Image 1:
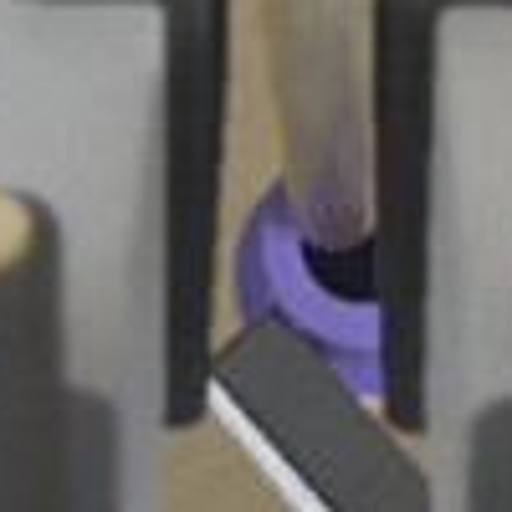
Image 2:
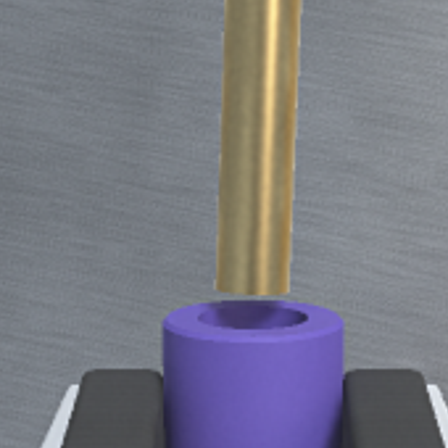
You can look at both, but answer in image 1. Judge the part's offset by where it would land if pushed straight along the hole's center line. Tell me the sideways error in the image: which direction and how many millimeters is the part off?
Left, 2.2 mm
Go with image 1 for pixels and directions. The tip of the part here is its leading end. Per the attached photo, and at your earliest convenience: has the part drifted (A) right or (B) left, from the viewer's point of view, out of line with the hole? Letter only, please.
B
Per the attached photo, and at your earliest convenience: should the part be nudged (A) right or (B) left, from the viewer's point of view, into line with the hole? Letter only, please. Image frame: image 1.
A
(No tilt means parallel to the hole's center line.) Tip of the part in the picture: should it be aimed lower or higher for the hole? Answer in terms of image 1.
higher
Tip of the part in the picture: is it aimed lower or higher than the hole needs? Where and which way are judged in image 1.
lower
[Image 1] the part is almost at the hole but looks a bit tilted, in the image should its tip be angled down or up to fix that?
its tip should be angled up.
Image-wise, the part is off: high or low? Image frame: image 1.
High
